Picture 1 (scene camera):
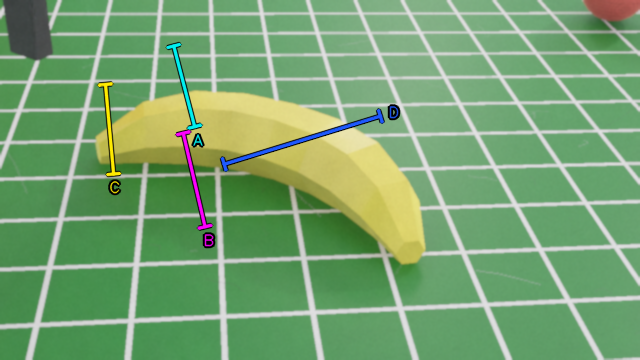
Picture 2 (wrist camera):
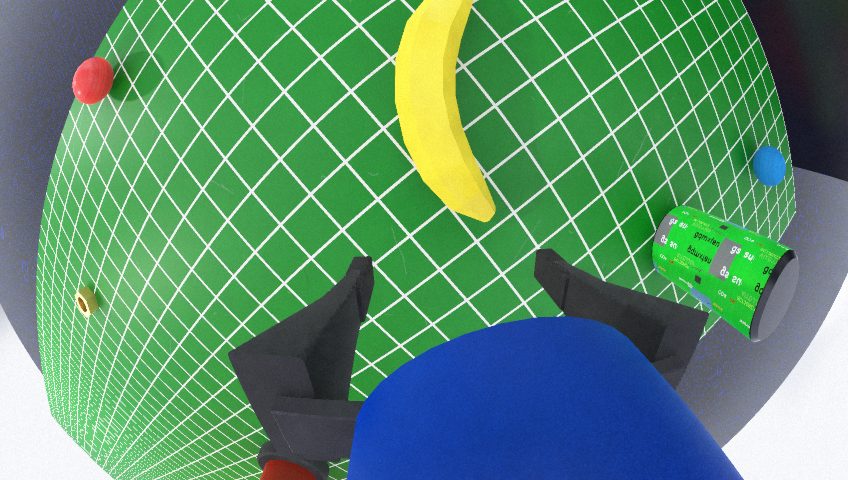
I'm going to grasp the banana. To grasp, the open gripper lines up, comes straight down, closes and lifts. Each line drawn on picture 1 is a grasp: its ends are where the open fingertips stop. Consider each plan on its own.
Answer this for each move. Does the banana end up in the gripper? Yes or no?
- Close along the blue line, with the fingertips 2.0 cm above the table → No
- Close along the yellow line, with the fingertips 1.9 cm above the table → No
